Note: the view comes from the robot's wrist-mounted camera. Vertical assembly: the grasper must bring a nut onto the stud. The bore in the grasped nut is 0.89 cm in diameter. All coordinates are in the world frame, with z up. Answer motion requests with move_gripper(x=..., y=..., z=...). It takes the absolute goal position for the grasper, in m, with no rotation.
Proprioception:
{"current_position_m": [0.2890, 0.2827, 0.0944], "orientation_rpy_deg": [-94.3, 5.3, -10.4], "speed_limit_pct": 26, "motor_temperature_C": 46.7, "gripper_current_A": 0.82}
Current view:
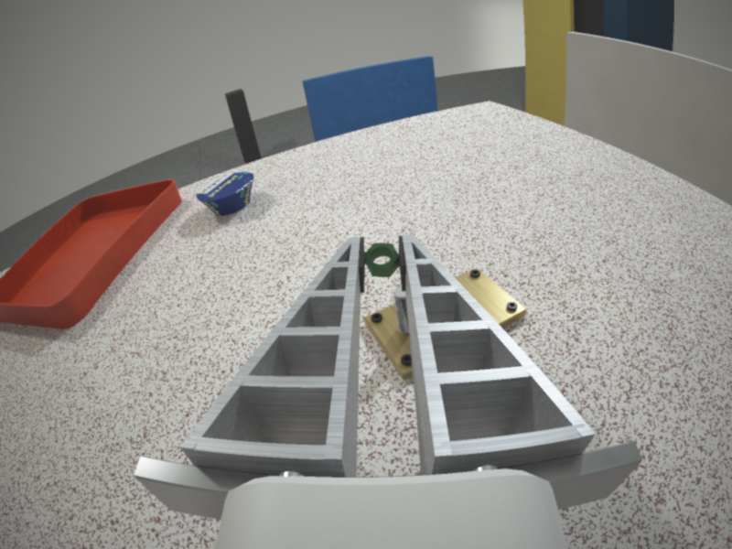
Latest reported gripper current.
0.82 A
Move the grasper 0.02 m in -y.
move_gripper(x=0.2890, y=0.2627, z=0.0944)
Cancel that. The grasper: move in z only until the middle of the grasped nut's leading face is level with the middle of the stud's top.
move_gripper(x=0.2890, y=0.2827, z=0.0781)
